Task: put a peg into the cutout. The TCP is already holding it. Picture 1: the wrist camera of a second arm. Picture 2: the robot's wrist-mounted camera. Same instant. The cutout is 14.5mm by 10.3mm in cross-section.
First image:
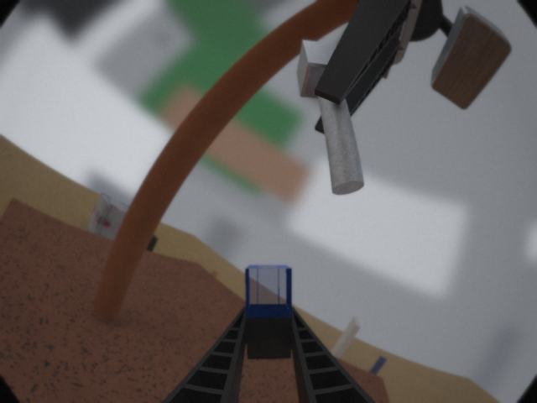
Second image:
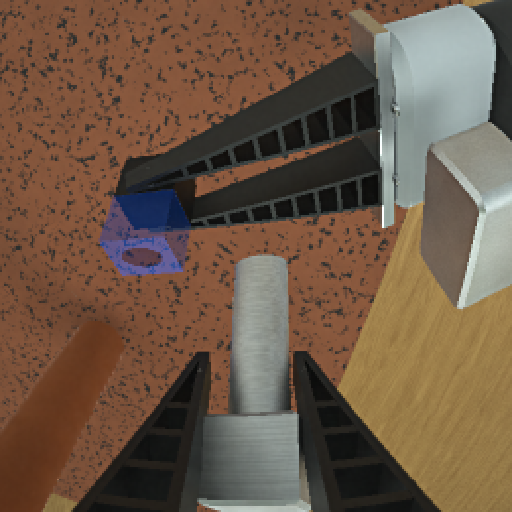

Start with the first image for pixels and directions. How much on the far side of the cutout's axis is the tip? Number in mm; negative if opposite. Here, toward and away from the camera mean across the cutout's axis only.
-40.8
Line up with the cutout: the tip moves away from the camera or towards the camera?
Away
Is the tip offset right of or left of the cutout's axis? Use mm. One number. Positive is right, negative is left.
+28.7
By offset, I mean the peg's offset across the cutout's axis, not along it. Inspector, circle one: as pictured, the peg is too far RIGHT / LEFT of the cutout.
Right
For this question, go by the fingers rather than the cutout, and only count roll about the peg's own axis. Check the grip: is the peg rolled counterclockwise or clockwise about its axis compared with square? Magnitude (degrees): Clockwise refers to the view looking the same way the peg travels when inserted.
13° counterclockwise
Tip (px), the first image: (347, 188)
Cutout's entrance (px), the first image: (268, 266)
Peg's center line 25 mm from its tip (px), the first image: (335, 116)
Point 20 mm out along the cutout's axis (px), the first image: (267, 224)
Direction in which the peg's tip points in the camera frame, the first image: [0.01, 0.97, -0.25]
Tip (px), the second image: (261, 265)
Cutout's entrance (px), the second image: (141, 257)
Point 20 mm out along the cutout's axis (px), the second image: (130, 307)
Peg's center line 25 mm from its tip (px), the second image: (260, 357)
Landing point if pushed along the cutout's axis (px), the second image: (261, 198)
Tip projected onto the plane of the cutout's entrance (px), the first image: (353, 274)
